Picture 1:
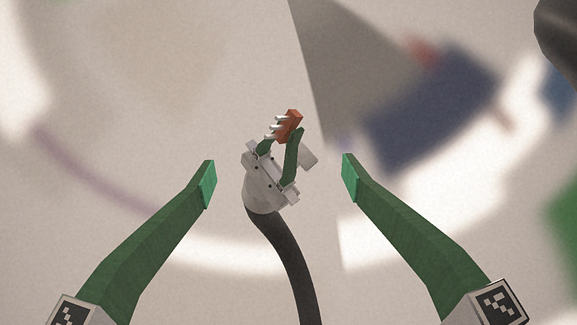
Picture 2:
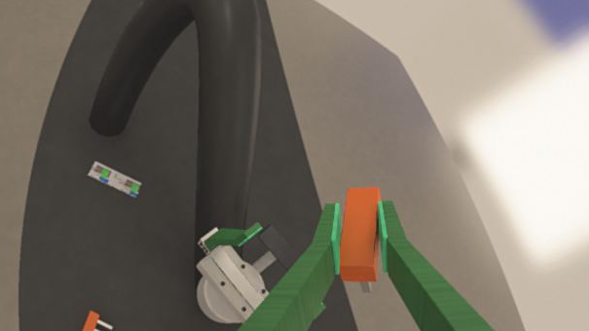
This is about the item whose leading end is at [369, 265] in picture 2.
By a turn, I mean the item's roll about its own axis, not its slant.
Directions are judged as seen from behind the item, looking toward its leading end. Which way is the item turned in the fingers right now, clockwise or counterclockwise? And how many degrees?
7 deg clockwise
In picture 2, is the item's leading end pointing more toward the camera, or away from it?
Away
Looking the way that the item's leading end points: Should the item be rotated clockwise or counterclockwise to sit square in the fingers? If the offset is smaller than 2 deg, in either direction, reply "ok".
Counterclockwise
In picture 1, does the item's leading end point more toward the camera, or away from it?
Toward
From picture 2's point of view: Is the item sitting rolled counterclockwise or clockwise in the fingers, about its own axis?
Clockwise
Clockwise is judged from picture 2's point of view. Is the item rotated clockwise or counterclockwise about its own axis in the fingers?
Clockwise
